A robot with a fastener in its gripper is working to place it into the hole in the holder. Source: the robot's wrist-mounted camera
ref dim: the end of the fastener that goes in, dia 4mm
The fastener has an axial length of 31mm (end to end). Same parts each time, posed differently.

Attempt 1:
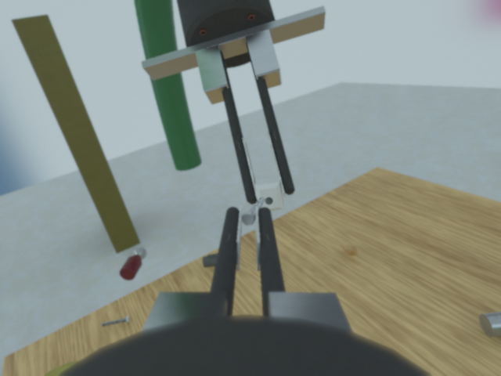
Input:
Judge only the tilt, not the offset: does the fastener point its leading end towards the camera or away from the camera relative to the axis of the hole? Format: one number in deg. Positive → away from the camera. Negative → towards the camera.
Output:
-2

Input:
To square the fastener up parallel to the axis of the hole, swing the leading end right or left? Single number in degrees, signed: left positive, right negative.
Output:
+10

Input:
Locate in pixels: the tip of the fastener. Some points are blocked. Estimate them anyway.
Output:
(262, 199)

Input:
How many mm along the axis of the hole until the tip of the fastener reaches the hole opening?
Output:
7 mm

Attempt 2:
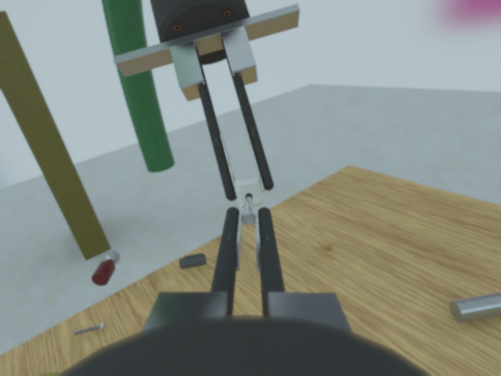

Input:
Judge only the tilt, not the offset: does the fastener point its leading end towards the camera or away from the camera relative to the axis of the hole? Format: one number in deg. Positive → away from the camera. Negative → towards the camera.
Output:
0

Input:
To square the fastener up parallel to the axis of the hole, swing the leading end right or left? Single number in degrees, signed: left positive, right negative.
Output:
0

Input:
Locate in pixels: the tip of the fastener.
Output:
(248, 200)

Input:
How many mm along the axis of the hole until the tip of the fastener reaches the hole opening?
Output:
6 mm
